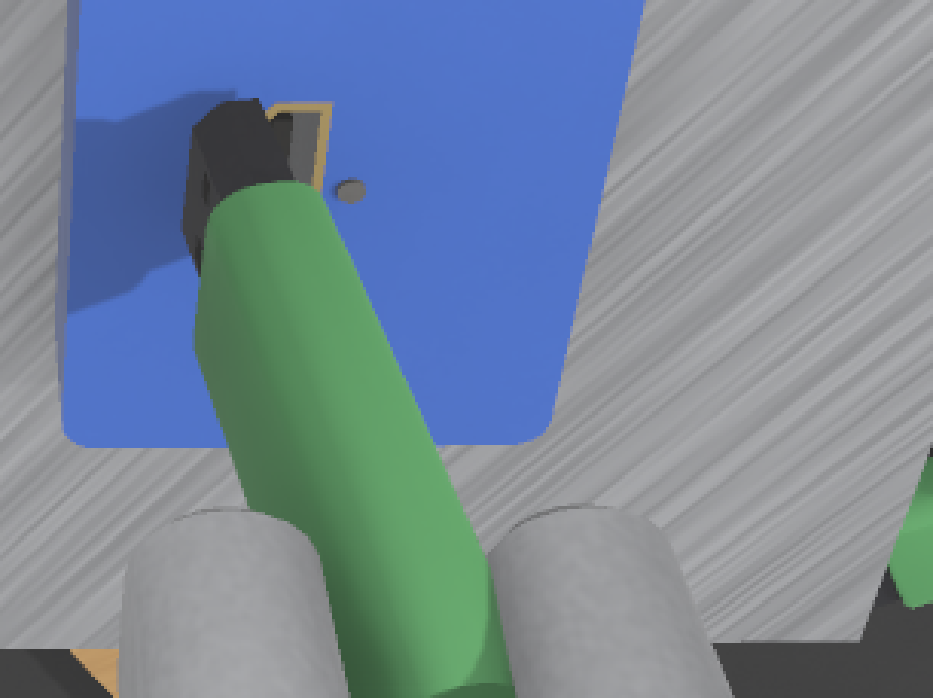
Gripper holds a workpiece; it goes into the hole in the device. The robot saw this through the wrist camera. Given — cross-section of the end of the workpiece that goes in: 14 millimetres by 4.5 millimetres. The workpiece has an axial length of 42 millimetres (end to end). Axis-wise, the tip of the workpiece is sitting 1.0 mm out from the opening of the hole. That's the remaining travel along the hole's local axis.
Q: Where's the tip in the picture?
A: (216, 172)

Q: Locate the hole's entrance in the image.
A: (278, 189)

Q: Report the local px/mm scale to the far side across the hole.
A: 10.7

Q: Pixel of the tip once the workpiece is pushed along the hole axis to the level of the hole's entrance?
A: (215, 163)

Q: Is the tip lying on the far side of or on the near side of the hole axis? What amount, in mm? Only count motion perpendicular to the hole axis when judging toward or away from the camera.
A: near side, 3.5 mm

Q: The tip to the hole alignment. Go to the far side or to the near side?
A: far side

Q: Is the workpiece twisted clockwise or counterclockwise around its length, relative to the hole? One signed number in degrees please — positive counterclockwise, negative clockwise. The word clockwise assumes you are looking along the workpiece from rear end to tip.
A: 0

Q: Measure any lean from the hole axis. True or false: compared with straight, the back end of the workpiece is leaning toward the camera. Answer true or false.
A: false

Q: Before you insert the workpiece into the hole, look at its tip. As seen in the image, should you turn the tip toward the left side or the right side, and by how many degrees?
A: The right side, 8 degrees

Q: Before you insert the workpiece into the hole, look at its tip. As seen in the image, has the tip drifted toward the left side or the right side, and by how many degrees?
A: The left side, 8 degrees

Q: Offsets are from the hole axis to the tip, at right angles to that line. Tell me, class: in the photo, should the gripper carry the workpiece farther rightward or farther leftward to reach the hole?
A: It should carry it farther rightward.
